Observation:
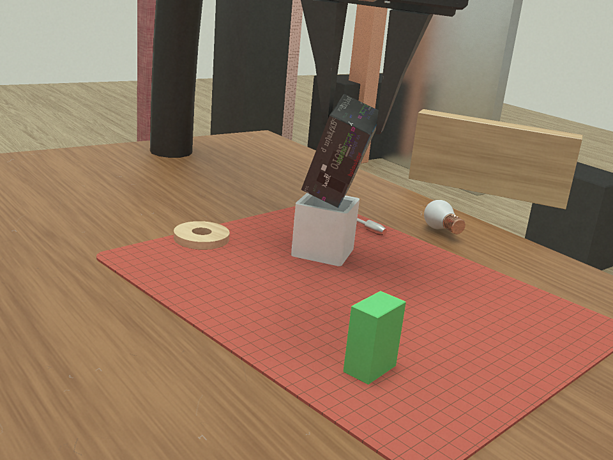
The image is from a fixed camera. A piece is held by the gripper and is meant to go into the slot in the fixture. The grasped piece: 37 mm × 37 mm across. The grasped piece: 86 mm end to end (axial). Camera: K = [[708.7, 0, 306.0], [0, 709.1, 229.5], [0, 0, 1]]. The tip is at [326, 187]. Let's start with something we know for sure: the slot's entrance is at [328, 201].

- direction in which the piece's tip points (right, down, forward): [-0.28, 0.67, 0.69]
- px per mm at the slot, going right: 1.1
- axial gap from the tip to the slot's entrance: 13 mm
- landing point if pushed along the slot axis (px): [324, 200]
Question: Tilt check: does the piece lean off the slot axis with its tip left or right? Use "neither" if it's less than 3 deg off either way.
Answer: left
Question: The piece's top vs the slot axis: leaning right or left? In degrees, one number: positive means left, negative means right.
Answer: -13
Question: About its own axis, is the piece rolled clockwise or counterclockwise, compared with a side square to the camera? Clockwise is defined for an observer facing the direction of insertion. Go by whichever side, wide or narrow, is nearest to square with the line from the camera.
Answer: clockwise
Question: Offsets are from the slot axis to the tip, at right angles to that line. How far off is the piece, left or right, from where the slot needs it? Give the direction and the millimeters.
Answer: 3 mm left
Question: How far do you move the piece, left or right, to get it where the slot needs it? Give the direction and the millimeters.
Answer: 3 mm right
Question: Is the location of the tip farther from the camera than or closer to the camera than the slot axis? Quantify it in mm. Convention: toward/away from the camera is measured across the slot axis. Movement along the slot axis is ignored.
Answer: Can't tell exactly from this view: probably between 5 mm closer and 8 mm farther. I'd look again from closer, or from another side.
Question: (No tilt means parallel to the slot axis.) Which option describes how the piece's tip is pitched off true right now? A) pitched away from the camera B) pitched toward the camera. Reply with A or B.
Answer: A
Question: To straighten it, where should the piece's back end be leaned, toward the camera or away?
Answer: It should be leaned away from the camera.
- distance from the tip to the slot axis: 3 mm
